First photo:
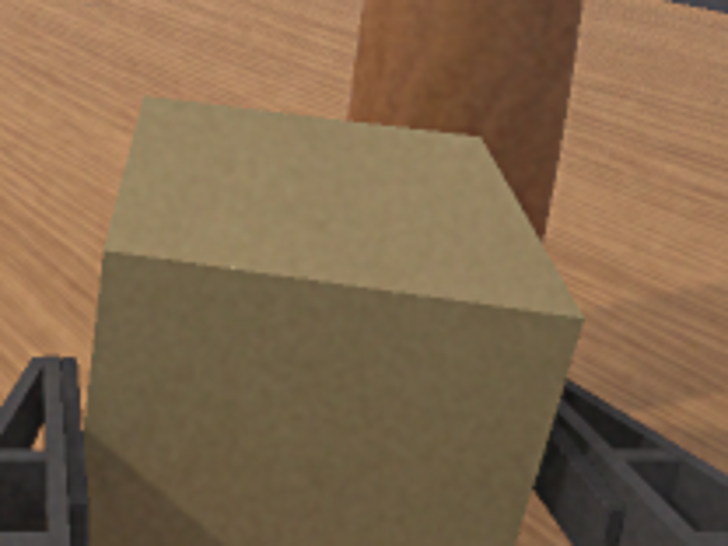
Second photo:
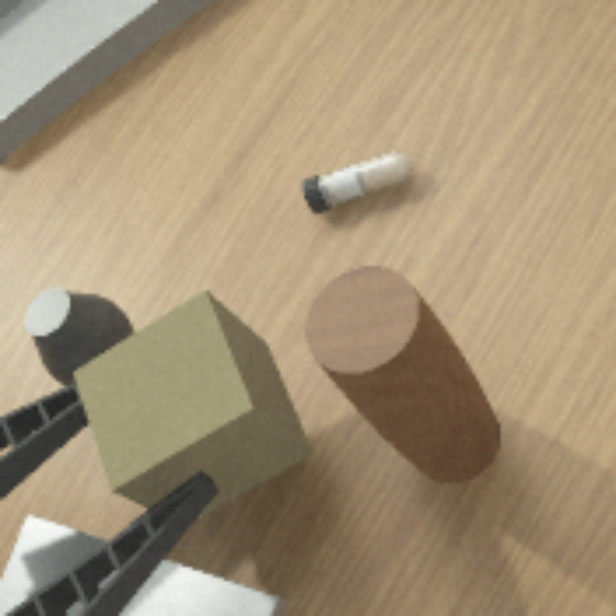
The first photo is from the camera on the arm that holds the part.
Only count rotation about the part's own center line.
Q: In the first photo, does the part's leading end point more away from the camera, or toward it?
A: away
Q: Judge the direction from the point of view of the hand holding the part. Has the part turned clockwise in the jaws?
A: yes
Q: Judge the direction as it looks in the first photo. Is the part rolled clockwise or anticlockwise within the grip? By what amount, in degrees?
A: clockwise, 4 degrees
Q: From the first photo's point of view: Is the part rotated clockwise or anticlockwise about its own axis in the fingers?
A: clockwise
